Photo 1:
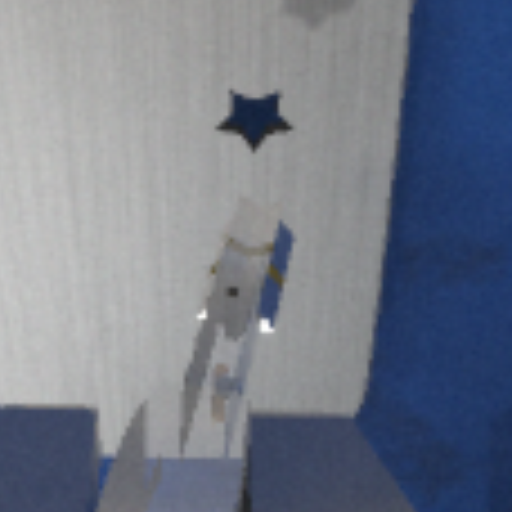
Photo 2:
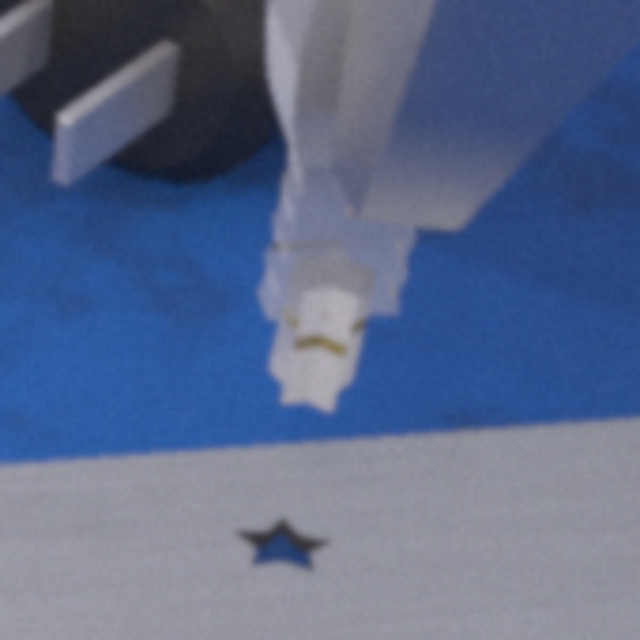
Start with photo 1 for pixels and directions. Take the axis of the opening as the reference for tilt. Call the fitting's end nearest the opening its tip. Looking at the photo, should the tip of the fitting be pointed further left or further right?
It should be pointed further left.
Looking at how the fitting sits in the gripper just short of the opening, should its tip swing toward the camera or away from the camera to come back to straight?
Its tip should swing 2° toward the camera.
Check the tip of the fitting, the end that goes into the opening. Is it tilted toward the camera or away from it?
Away from it
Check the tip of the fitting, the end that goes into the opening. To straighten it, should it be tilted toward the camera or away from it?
Toward the camera
